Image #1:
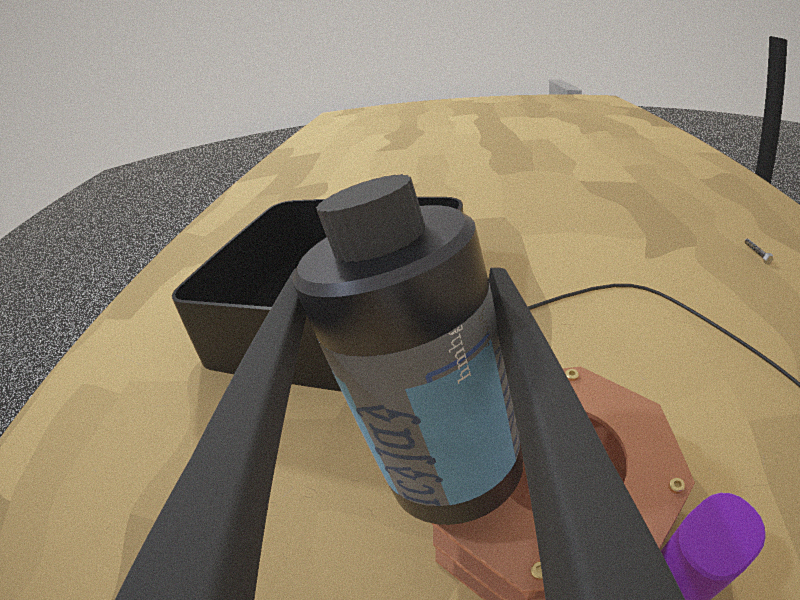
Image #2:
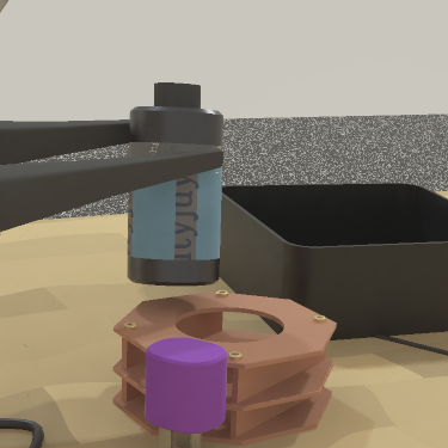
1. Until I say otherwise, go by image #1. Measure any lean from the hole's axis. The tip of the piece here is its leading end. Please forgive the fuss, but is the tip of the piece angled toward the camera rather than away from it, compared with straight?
Yes
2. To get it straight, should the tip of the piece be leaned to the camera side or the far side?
Lean it 3° to the far side.
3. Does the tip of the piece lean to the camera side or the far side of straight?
It leans to the camera side, by 3°.
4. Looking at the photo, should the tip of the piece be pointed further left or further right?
It should be pointed further left.
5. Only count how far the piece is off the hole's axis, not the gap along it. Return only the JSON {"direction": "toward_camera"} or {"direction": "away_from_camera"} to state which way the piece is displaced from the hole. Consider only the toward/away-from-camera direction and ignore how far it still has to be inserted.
{"direction": "toward_camera"}
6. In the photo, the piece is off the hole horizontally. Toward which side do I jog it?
The right side
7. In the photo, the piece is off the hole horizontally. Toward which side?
The left side
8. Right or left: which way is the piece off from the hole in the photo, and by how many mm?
Left, 36.3 mm
